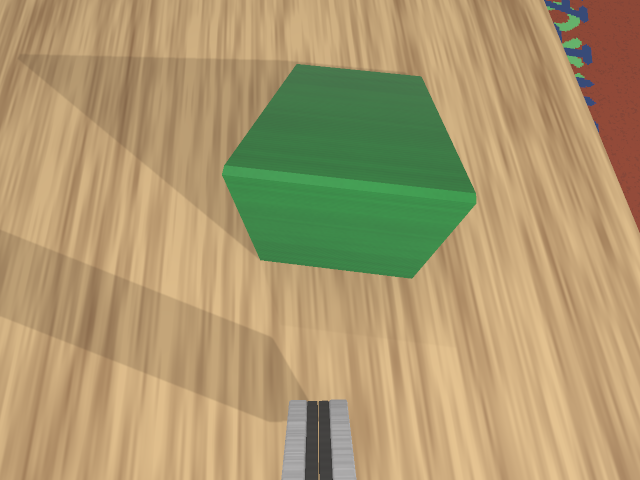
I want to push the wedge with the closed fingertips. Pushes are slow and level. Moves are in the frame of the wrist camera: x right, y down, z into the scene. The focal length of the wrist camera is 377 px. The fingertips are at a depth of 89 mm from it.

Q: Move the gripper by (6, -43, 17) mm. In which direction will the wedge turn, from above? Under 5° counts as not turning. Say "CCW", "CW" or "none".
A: none
